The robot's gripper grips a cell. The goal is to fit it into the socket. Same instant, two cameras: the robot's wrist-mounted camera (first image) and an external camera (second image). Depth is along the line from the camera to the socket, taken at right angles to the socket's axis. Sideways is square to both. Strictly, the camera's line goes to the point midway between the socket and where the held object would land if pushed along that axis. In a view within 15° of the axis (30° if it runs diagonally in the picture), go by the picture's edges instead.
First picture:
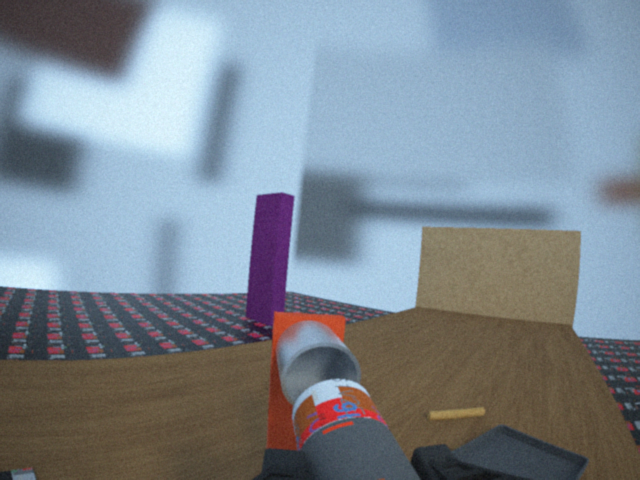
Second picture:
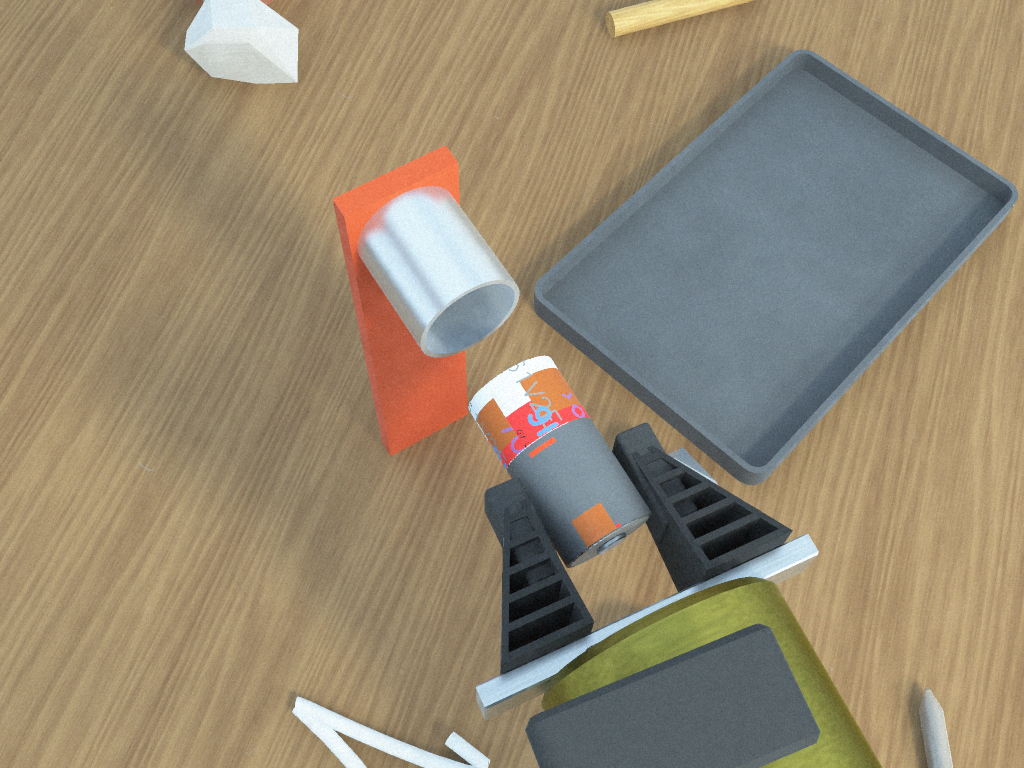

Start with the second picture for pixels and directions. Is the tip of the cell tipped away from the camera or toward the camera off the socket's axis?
Toward
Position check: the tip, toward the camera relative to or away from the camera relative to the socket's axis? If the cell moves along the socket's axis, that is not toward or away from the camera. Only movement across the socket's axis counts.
Away
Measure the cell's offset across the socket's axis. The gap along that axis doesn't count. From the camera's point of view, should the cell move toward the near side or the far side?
Toward the near side.
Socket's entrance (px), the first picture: (321,380)
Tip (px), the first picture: (332,411)
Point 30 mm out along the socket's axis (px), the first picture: (341,419)
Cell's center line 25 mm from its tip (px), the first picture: (352,464)
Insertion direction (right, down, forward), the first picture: [-0.18, 0.04, 0.98]
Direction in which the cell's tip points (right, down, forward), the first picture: [-0.17, -0.08, 0.98]
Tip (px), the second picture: (509,383)
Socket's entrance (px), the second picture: (470,319)
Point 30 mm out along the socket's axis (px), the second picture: (529,403)
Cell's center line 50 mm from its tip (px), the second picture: (610,541)
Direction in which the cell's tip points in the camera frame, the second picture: [-0.52, -0.81, 0.27]
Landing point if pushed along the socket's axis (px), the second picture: (468,324)
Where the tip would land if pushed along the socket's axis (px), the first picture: (319,384)
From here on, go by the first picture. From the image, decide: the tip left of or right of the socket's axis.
Left
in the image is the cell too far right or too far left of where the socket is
too far left
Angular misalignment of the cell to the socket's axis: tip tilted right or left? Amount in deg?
Right, 3.3°
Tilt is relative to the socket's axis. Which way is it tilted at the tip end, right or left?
right
